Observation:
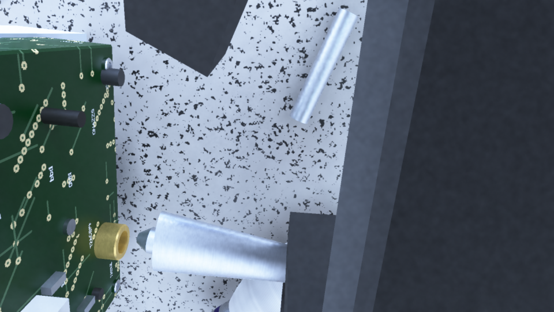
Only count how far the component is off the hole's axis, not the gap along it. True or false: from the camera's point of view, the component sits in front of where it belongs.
True
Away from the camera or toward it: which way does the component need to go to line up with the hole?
away
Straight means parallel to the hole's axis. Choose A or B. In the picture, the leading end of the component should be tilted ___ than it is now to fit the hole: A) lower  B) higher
A
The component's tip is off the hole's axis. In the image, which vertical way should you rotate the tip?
Down
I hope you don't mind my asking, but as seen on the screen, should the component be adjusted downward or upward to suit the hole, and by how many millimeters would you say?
Downward, 1.7 mm
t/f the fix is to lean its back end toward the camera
true
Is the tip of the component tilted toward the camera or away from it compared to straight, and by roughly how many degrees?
Toward the camera, 2°
